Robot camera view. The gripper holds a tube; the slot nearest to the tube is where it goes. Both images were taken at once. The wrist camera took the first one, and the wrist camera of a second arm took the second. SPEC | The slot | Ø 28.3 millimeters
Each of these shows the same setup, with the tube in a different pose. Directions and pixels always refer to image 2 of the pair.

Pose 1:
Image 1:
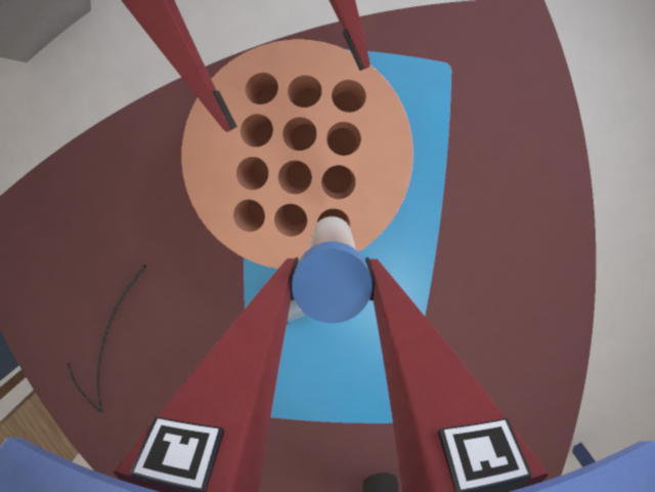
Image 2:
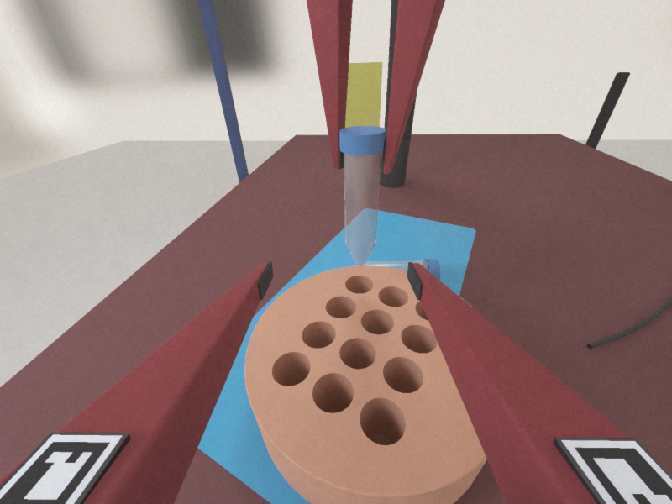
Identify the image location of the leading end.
(360, 263)

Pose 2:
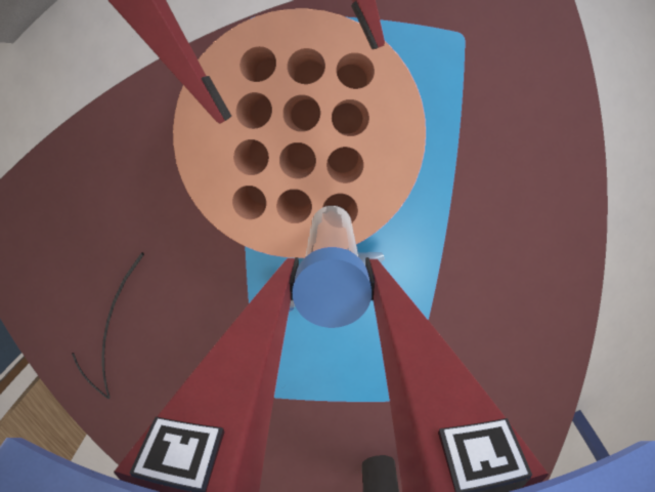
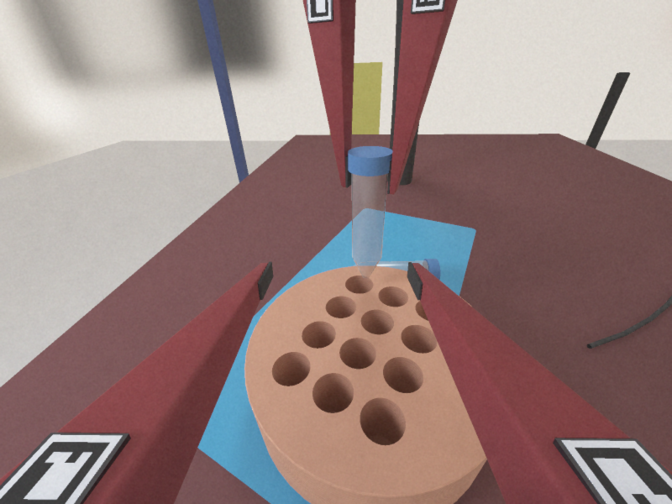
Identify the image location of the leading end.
(366, 276)

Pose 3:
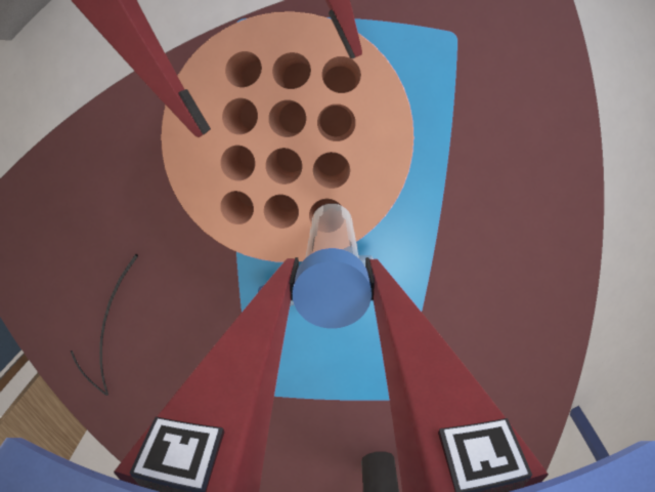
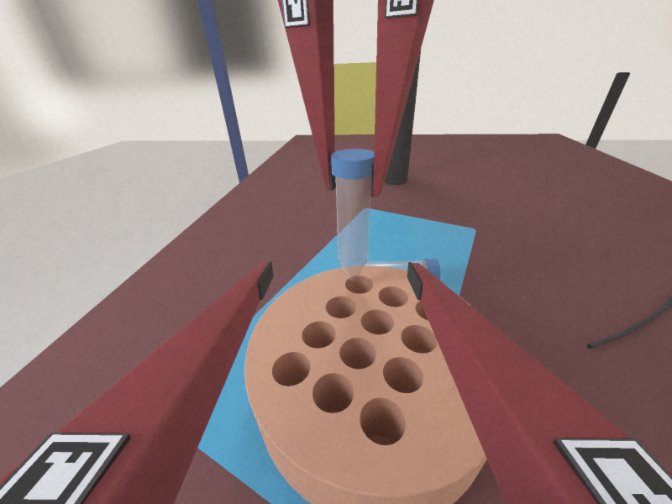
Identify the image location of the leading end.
(353, 278)
